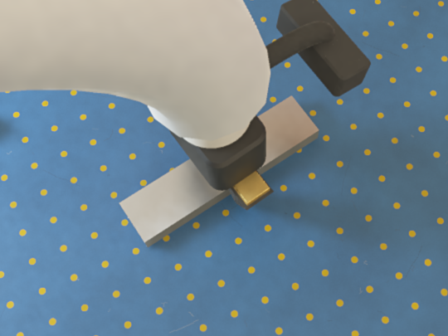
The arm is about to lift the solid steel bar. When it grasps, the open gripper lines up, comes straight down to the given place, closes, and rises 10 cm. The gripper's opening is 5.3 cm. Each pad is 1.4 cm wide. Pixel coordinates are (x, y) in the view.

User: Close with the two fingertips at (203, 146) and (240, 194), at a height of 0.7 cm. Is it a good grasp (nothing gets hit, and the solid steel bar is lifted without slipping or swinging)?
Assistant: Yes
